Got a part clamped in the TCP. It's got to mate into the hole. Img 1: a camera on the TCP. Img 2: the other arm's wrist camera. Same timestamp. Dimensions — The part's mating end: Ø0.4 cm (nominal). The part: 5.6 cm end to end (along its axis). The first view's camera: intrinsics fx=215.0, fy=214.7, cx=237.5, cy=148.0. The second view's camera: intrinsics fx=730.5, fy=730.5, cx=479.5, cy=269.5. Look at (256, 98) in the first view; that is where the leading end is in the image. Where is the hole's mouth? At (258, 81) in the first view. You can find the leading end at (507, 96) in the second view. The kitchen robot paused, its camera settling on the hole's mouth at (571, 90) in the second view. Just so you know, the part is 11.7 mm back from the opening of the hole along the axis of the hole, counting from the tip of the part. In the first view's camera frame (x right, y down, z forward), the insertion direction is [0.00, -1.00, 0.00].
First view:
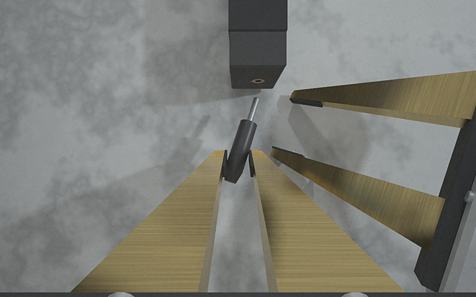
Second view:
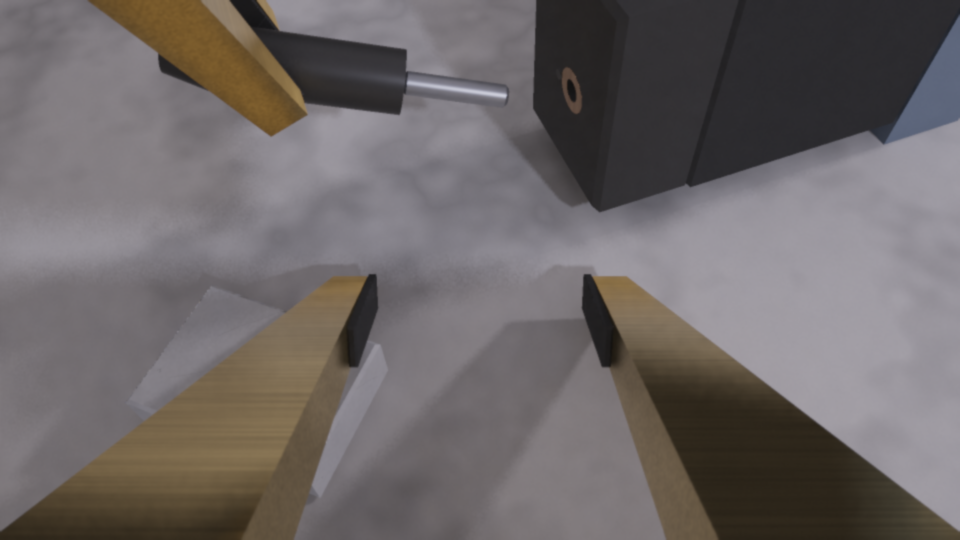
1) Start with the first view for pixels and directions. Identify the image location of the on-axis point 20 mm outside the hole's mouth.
(258, 111)

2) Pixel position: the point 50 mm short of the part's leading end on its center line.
(233, 172)

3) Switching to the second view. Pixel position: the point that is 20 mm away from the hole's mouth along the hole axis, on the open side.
(464, 121)

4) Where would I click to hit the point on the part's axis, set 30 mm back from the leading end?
(329, 72)

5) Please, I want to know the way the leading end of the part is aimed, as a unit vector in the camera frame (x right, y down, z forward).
[0.98, 0.09, 0.19]

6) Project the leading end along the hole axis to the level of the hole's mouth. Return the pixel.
(569, 78)

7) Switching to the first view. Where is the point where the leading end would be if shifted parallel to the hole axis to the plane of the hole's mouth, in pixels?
(256, 80)

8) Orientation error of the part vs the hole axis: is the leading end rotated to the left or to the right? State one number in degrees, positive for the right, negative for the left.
16

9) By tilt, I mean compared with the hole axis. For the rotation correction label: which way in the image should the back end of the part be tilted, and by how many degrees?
Right, 16°

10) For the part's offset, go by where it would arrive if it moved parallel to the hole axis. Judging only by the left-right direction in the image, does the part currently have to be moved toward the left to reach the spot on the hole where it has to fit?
No

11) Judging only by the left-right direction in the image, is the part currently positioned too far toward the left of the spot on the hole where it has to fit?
Yes

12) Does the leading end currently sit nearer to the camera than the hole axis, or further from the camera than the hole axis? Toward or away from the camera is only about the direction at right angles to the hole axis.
Nearer

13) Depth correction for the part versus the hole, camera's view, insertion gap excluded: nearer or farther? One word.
farther

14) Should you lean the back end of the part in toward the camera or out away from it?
away

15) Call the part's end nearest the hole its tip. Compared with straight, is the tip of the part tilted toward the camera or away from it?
The tip is tilted 16° away from the camera.
